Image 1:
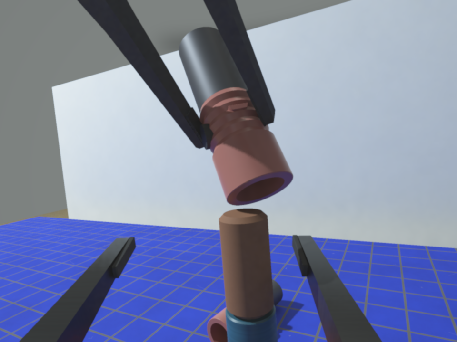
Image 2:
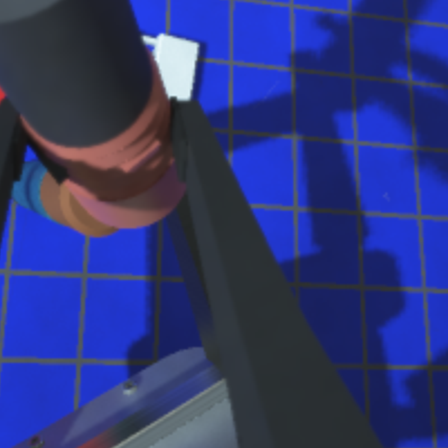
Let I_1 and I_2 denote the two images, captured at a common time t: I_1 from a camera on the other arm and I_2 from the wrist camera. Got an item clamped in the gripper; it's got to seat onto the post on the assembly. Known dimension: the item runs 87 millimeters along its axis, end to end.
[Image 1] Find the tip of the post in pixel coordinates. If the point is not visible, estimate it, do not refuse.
(242, 212)
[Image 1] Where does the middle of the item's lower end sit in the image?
(260, 190)
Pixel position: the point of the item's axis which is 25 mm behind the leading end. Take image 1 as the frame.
(240, 141)
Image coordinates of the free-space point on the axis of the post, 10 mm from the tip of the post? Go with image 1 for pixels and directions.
(240, 188)
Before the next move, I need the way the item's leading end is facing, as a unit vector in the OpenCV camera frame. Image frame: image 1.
[0.31, 0.85, -0.42]
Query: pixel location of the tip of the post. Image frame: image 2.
(99, 196)
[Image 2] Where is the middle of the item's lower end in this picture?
(130, 167)
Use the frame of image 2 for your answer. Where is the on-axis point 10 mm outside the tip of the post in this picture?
(109, 197)
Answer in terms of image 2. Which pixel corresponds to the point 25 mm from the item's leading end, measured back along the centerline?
(108, 125)
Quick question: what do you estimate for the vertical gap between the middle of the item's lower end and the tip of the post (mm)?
7.9
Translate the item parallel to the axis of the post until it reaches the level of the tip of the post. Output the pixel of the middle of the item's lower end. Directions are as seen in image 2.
(121, 167)
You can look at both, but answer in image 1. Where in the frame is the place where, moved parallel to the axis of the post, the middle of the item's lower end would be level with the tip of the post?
(261, 208)
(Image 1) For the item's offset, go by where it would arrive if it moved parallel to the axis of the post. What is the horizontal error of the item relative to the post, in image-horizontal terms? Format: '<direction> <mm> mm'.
right 7.9 mm
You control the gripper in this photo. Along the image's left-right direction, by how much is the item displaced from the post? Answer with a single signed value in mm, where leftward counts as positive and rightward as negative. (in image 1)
-7.9 mm
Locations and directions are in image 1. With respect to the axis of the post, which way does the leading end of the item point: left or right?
Right
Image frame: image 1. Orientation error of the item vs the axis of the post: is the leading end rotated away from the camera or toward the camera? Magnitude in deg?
29° toward
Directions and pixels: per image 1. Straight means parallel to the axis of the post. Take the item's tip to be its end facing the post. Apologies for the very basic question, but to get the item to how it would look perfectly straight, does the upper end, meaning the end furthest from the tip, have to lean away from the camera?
No
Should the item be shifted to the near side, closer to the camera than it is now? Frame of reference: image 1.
Yes
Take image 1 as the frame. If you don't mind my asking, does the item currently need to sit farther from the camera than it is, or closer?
closer
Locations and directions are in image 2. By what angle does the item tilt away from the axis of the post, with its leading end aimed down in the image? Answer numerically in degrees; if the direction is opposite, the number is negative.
20
